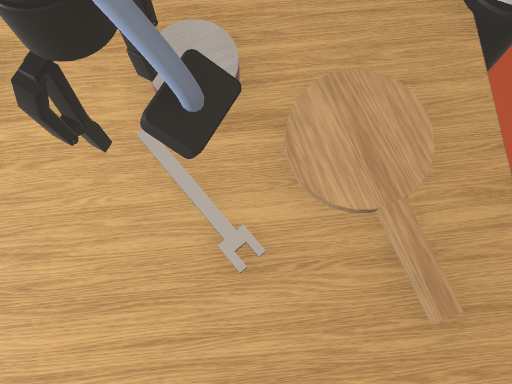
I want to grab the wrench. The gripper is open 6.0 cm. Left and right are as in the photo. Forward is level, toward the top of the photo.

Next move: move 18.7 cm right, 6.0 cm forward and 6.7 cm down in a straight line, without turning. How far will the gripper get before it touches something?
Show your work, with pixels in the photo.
Path of the gripper's tip: (125, 107) to (339, 78)
Height above the table: 7.3 cm to 0.6 cm
After 18.4 cm, a finger hits the paddle at (296, 105).
Answer: About 18.4 cm
